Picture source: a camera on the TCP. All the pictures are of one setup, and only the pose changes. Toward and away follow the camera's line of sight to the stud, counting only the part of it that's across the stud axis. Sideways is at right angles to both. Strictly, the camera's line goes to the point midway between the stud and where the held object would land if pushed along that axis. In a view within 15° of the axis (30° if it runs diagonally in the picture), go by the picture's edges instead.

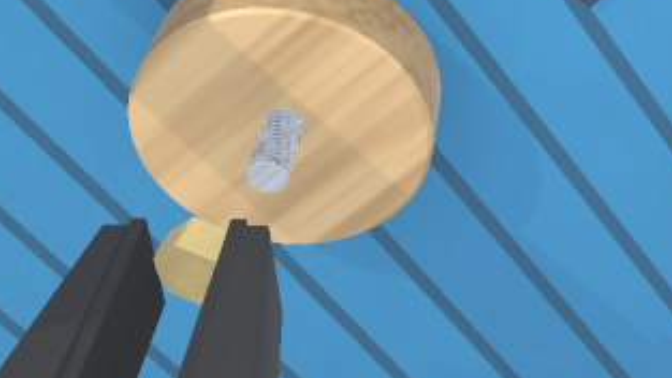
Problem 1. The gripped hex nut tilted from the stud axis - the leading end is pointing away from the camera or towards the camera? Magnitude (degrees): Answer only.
8 degrees towards
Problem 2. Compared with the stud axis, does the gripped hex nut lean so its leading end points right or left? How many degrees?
12 degrees right
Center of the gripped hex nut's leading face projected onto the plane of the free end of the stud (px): (242, 157)
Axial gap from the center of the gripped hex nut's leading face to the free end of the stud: 17 mm

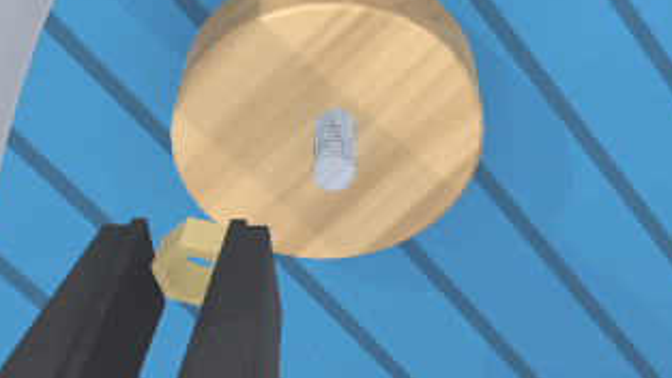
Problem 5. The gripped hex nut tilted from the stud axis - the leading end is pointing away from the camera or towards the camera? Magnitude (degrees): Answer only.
6 degrees towards
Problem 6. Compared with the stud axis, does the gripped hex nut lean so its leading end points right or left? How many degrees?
8 degrees right
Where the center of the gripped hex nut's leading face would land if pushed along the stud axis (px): (216, 183)
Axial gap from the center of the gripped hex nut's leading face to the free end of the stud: 13 mm

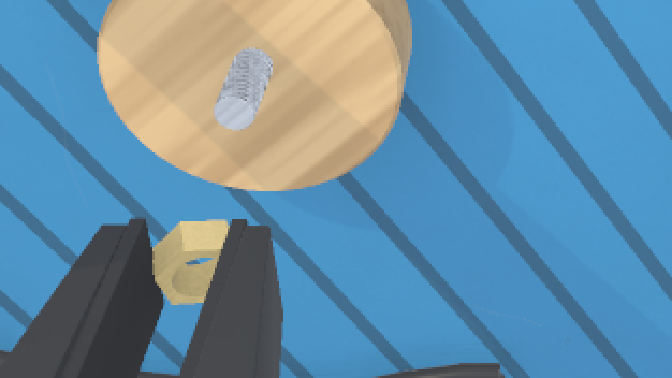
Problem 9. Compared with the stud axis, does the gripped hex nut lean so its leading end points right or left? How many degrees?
21 degrees left
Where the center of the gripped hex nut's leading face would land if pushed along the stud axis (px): (237, 138)
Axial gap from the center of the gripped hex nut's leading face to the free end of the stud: 21 mm

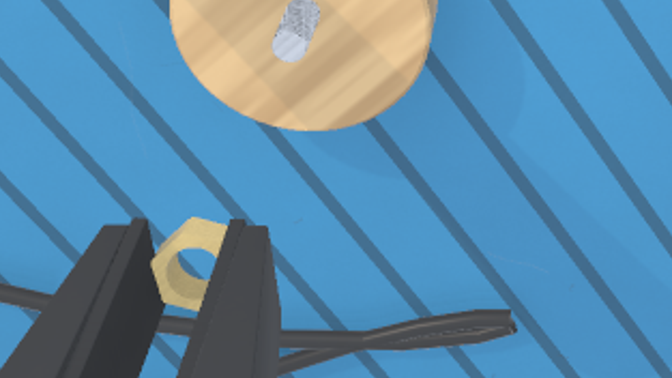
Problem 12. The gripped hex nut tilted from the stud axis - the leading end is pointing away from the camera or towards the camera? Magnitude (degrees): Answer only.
14 degrees away
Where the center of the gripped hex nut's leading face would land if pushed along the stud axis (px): (288, 47)
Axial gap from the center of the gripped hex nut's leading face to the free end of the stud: 51 mm

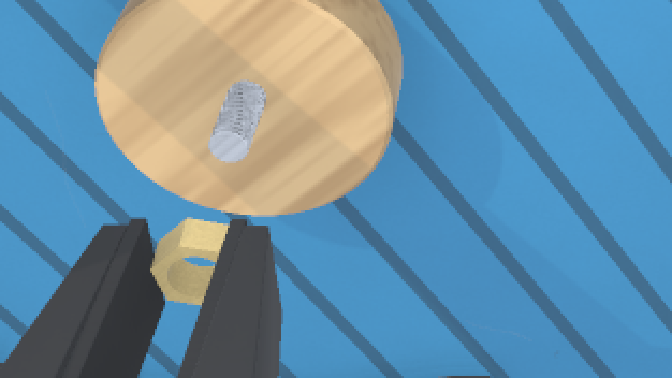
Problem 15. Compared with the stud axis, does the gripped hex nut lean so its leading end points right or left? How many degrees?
4 degrees left
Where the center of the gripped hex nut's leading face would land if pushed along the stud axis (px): (244, 131)
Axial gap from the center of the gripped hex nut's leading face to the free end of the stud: 23 mm

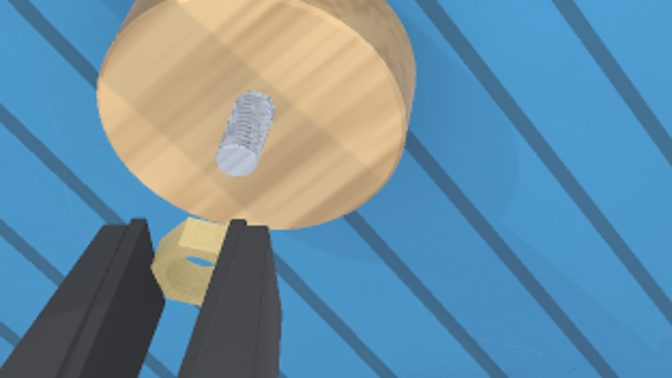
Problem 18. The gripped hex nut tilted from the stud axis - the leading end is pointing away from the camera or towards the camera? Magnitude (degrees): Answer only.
0 degrees
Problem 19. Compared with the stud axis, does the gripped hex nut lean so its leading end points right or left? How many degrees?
0 degrees
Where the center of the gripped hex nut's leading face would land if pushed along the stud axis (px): (235, 161)
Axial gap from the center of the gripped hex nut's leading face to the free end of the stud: 16 mm

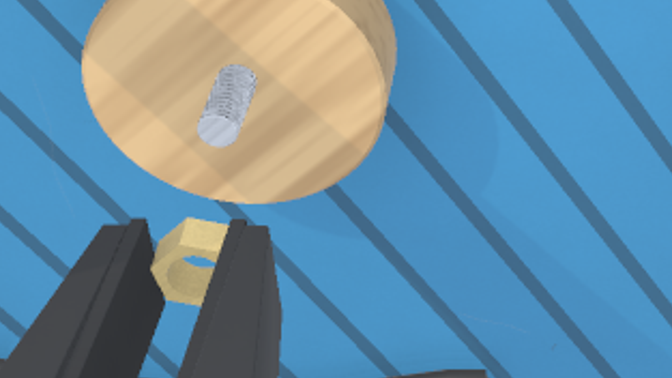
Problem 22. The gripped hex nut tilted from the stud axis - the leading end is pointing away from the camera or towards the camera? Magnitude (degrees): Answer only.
2 degrees away
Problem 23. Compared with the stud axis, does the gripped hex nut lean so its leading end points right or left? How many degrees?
3 degrees left
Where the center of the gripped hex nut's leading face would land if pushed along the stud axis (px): (242, 141)
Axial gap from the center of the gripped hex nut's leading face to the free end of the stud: 21 mm

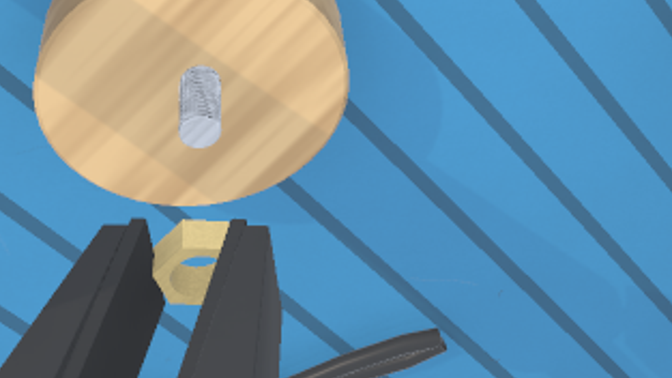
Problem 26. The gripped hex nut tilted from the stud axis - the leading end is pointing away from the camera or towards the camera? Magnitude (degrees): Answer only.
0 degrees
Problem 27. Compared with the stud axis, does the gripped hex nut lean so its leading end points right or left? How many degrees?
0 degrees
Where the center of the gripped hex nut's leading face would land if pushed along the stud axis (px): (200, 135)
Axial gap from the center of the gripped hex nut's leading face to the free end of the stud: 22 mm
